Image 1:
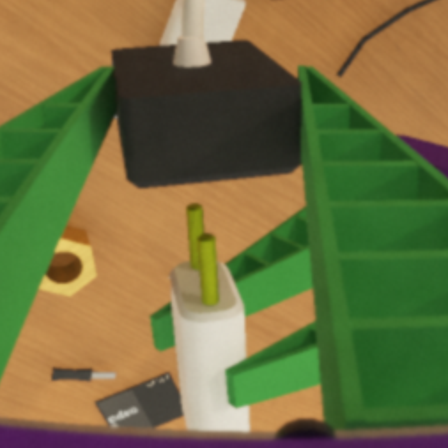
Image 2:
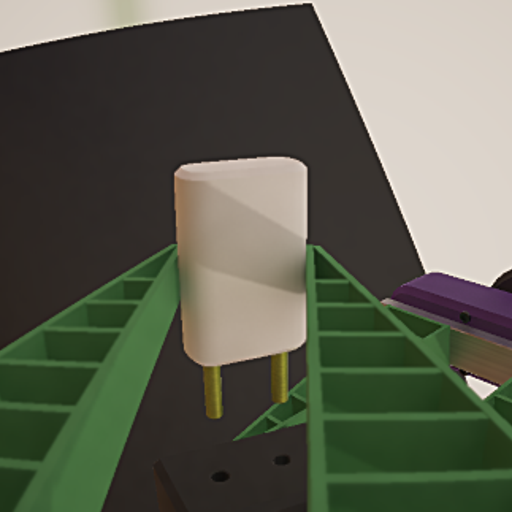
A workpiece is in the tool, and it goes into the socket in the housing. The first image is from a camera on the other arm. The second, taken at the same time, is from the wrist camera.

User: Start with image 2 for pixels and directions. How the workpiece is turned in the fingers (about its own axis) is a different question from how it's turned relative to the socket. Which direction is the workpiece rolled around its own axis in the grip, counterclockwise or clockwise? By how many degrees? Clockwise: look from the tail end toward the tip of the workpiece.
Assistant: 27° counterclockwise

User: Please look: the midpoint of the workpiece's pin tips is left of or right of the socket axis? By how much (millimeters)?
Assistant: 0.3 mm left

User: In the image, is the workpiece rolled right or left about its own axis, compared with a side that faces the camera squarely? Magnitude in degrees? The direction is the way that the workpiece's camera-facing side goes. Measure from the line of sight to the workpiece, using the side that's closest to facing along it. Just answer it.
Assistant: 21° right

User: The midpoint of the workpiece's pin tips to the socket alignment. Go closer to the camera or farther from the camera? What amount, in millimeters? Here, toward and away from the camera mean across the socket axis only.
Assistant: 0.1 mm farther
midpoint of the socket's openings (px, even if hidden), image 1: (195,143)
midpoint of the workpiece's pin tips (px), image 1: (199,220)
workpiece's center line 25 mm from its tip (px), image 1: (206,308)
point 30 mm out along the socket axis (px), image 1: (202,257)
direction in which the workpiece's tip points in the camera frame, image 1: [-0.03, -0.96, -0.26]
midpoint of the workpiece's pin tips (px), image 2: (247,408)
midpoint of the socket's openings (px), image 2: (251,467)
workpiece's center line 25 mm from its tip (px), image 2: (244,323)
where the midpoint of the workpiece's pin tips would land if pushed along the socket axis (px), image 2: (250,467)
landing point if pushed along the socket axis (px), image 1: (195,142)
